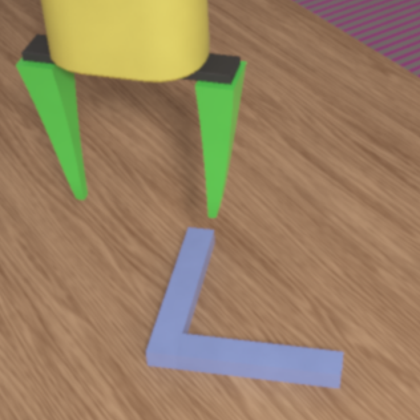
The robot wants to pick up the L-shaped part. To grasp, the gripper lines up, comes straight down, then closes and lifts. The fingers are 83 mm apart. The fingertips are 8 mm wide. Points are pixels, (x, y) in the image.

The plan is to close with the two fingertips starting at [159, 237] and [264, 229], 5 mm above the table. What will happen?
A finger catches its edge, and pushes it aside.
